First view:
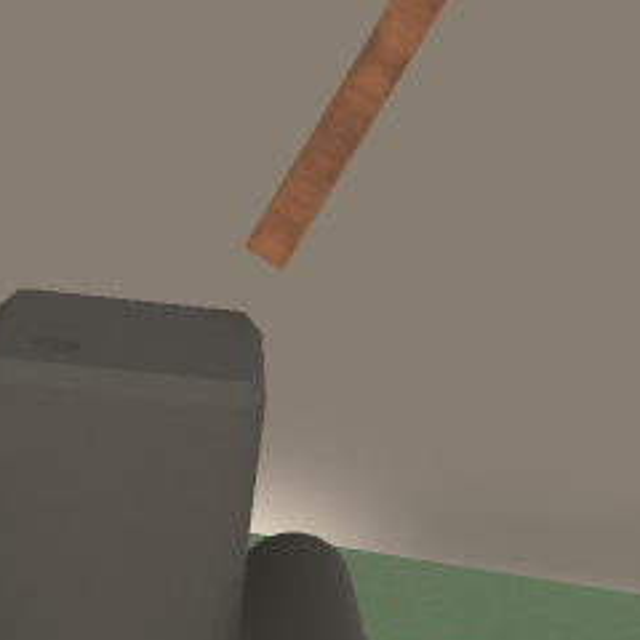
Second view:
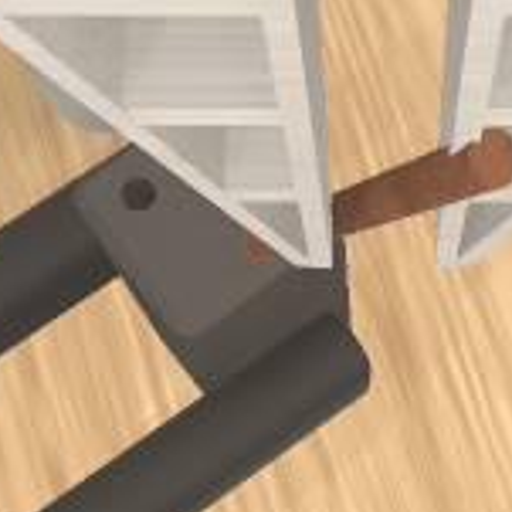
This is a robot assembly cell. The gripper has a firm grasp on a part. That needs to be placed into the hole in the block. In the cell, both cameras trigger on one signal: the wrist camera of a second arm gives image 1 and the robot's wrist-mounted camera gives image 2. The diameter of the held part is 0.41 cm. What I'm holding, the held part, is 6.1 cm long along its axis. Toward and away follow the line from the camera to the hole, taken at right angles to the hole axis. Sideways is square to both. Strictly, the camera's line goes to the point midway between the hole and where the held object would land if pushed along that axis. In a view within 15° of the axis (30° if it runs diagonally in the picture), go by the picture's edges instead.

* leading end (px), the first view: (263, 258)
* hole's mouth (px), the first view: (55, 344)
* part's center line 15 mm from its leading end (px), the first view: (354, 107)
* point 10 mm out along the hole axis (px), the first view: (63, 230)
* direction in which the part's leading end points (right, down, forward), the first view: [-0.52, 0.82, 0.26]
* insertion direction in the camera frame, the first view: [-0.10, 0.90, 0.43]
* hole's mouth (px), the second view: (138, 194)
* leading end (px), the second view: (258, 244)
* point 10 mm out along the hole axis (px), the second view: (120, 157)
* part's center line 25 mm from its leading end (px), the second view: (326, 219)
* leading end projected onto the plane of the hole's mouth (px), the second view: (264, 268)
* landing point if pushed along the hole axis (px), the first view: (253, 344)

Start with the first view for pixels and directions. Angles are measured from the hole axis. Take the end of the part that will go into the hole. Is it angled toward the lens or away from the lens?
Toward the lens

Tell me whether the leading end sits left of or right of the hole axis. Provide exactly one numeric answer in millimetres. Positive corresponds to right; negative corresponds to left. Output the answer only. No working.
18

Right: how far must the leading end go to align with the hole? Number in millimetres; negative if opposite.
-18

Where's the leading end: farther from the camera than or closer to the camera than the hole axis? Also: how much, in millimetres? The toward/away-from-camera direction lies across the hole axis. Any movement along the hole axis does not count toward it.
7 mm farther

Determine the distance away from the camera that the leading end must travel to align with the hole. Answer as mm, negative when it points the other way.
-7

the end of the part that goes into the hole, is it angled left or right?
left
